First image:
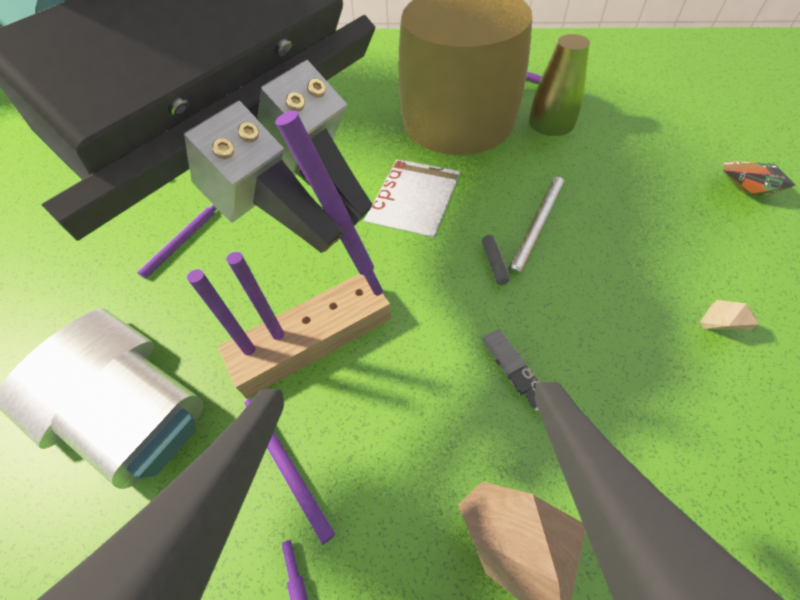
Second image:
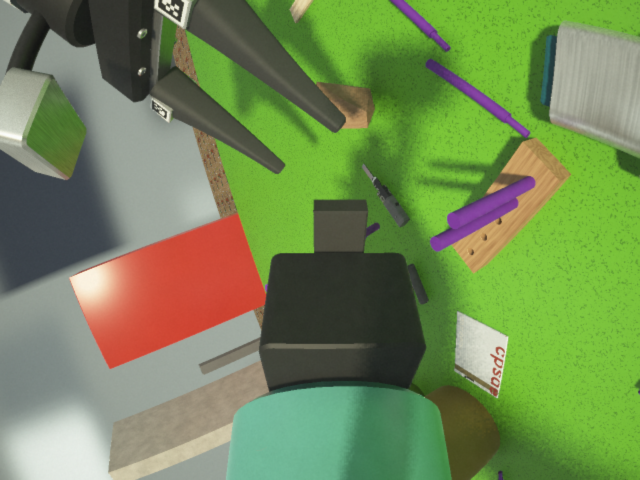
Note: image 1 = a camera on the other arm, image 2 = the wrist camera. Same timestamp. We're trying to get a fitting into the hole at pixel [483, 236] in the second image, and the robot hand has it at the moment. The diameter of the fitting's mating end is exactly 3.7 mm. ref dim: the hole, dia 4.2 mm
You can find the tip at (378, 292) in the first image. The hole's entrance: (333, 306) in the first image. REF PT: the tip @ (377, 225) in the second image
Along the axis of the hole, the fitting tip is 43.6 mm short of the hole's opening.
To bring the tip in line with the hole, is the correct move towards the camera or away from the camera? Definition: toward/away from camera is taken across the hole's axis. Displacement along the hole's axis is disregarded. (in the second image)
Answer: towards

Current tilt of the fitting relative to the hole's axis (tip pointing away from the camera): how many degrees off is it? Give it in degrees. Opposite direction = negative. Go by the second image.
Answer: 12.8
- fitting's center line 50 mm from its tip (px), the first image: (318, 177)
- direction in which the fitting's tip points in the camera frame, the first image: [0.29, 0.60, 0.75]
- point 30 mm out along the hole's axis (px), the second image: (446, 258)
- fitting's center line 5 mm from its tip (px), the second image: (371, 229)
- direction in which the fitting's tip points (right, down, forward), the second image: [0.69, -0.39, 0.61]
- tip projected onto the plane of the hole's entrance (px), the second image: (437, 200)
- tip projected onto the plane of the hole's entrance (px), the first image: (387, 349)

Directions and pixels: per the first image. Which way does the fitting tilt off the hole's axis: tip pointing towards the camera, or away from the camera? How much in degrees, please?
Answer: towards, 8.2 degrees

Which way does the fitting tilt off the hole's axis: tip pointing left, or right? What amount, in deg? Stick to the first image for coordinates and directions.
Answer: right, 12.4 degrees

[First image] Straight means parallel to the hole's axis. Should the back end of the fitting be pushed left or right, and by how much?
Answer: Right, 12.4°
